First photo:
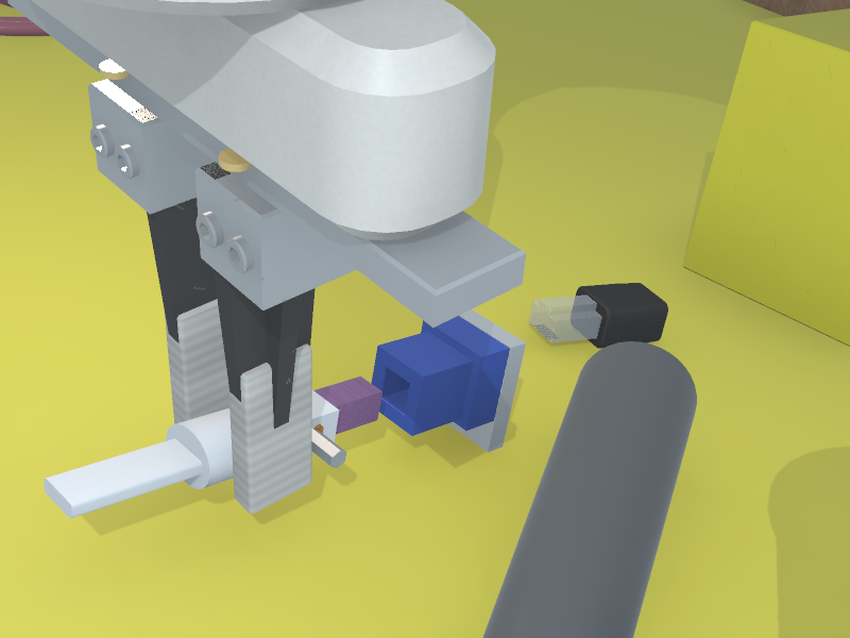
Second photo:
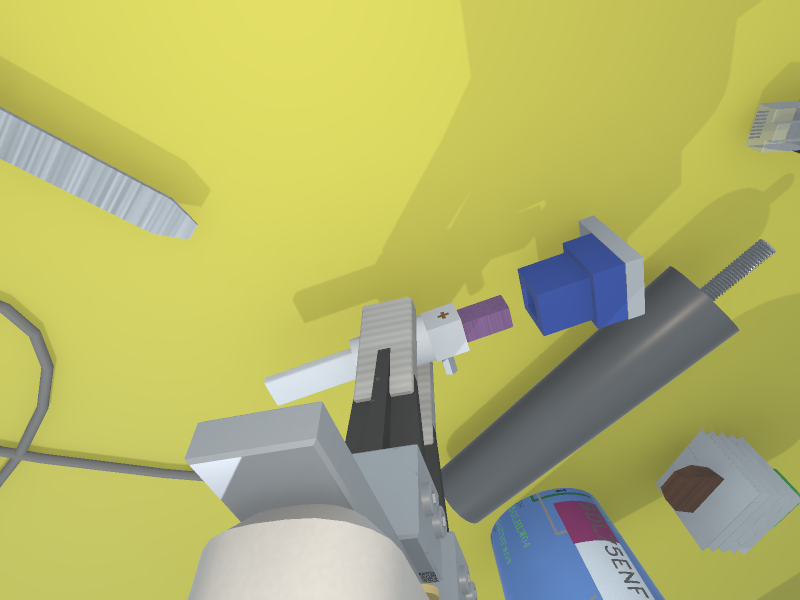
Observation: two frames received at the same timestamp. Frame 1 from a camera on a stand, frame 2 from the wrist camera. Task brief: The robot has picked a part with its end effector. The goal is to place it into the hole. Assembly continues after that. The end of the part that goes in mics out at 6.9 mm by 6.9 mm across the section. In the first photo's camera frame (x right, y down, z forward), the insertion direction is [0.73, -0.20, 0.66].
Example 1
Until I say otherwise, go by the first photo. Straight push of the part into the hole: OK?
Yes. It's lined up and straight, so push it straight in.
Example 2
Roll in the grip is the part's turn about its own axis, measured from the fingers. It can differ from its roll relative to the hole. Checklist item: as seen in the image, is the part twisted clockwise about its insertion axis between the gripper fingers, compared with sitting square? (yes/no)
No
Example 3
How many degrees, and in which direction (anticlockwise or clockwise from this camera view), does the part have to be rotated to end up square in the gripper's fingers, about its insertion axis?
4°, clockwise
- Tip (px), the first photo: (369, 397)
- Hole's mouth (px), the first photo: (394, 390)
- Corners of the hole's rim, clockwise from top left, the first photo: (385, 366), (409, 383), (403, 414), (380, 397)
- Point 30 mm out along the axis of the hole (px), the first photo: (280, 426)
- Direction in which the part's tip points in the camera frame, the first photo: [0.73, -0.20, 0.66]
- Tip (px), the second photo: (507, 310)
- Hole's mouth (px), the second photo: (530, 302)
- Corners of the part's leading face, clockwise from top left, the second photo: (501, 294), (509, 307), (513, 326), (505, 313)
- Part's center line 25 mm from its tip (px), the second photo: (423, 339)
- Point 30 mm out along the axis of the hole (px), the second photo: (429, 336)
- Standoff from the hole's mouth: 7 mm
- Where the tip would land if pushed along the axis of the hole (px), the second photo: (530, 302)
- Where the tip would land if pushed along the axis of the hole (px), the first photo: (394, 390)
